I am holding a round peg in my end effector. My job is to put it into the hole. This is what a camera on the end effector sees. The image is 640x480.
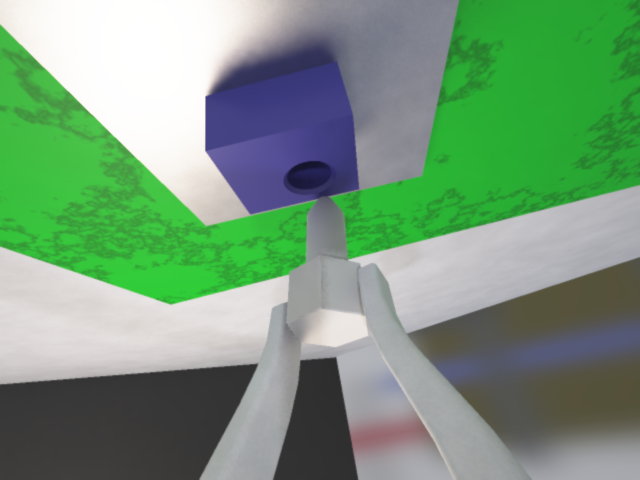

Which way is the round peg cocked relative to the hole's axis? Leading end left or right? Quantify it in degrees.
Right, 7 degrees

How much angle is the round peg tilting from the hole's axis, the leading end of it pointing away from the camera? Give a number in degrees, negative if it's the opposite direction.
15

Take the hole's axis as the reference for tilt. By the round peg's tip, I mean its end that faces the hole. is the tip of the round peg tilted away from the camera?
yes

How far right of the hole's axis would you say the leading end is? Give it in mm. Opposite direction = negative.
4.9

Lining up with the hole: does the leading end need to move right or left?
Left

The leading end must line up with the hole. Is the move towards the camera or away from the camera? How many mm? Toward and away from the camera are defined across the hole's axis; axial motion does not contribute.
Towards, 18.6 mm

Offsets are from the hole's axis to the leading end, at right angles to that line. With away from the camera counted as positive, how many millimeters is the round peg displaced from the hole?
18.6 mm

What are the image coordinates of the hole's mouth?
[310, 179]

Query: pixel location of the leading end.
[325, 202]

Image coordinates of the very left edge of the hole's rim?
[287, 183]

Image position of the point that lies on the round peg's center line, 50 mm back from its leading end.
[327, 284]

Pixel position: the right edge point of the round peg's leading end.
[333, 201]

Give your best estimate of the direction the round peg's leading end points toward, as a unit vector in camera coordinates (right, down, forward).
[-0.01, -0.75, 0.66]

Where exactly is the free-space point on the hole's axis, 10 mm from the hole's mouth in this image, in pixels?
[313, 196]

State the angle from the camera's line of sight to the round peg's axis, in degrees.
42 degrees

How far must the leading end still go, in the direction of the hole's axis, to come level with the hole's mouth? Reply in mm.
2.3 mm

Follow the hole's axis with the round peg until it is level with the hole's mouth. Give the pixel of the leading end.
[324, 198]

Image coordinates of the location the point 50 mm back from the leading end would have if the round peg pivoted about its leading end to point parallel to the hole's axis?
[344, 295]

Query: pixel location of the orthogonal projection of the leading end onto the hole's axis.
[310, 183]

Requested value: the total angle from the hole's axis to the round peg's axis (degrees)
17 degrees
